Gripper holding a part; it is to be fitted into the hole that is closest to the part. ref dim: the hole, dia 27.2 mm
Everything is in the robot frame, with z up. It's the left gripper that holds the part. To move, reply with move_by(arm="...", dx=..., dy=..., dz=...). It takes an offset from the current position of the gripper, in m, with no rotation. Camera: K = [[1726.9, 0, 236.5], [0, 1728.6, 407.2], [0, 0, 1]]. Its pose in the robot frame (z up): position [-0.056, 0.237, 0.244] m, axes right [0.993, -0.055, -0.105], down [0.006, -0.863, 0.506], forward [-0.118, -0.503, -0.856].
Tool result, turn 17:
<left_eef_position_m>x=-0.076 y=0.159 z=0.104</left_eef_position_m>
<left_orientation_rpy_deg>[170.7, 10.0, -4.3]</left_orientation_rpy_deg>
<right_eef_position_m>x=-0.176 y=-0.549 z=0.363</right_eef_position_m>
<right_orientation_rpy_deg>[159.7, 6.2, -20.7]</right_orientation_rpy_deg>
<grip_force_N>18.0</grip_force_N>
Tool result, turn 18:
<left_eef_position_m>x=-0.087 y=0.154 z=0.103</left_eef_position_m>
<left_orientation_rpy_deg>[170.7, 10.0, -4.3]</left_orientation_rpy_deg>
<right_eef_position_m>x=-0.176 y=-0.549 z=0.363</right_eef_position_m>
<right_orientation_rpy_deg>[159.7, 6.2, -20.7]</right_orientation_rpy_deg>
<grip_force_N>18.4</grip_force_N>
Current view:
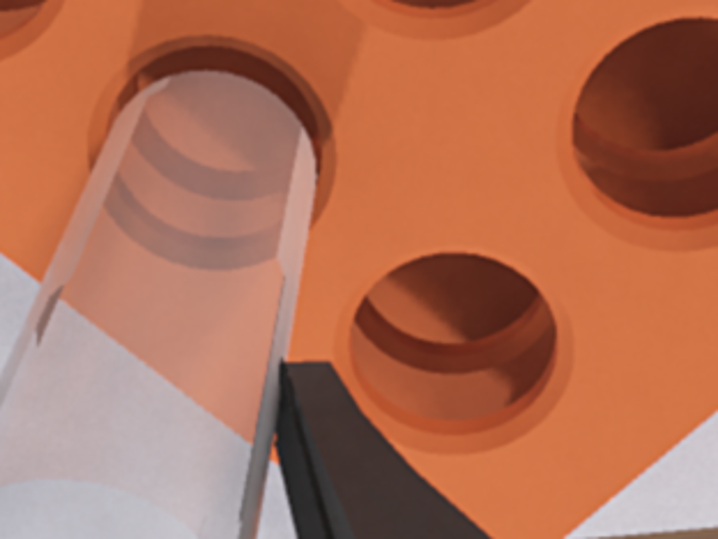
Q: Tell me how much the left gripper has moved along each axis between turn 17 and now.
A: x=-0.011 y=-0.005 z=-0.001

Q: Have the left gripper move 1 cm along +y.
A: move_by(arm="left", dx=0.000, dy=0.010, dz=0.000)
